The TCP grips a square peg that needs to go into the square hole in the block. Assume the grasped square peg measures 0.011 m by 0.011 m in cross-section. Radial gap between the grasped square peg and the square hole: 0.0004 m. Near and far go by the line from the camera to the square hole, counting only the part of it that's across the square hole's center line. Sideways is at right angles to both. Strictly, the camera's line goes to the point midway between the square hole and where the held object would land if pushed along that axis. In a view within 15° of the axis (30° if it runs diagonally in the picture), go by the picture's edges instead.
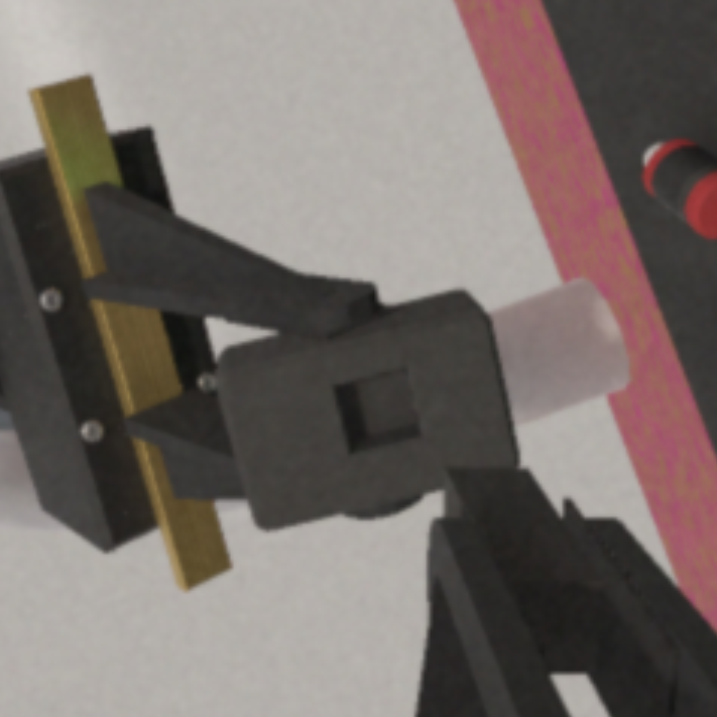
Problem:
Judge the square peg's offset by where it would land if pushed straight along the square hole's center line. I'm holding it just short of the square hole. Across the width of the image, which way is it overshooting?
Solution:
To the right.

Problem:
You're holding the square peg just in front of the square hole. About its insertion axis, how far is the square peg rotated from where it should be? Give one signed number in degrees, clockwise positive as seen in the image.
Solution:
+15°

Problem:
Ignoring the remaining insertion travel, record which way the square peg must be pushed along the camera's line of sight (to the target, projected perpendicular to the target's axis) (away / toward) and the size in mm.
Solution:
Toward, 6.2 mm

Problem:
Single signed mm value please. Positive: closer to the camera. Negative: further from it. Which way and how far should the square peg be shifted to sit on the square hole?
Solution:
6.2

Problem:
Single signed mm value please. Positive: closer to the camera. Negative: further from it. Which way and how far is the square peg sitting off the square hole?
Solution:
-6.2
